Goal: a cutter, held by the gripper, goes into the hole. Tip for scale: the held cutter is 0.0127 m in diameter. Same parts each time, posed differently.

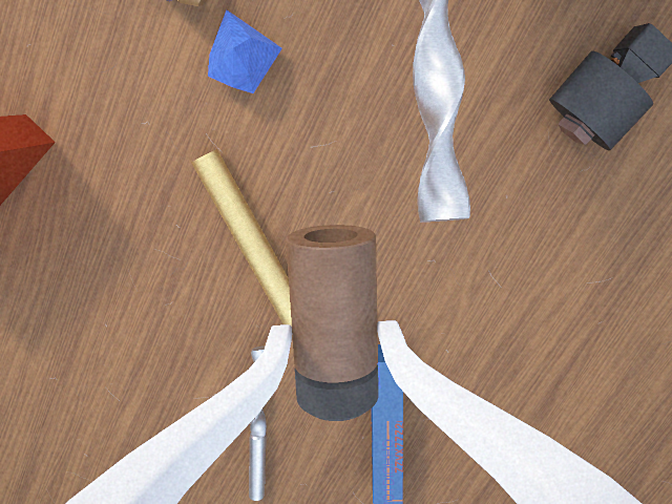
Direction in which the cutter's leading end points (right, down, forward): [0.03, 1.00, -0.03]

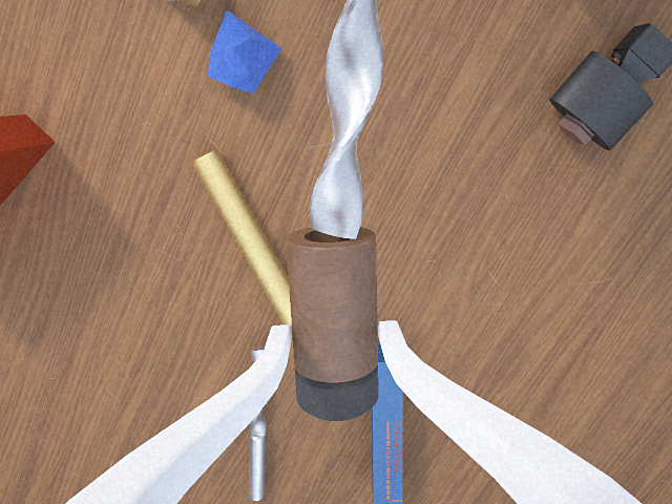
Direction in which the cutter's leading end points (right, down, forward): [-0.12, 0.95, 0.29]

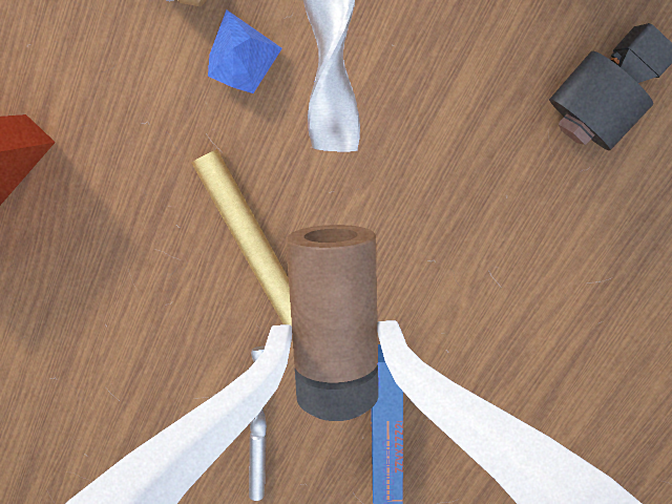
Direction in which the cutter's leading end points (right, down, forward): [0.04, 0.93, 0.38]
